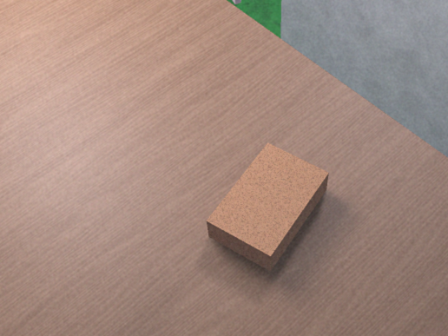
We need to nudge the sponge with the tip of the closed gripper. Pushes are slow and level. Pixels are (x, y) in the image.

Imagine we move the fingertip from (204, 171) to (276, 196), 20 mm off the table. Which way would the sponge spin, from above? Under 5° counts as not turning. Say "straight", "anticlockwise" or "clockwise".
clockwise
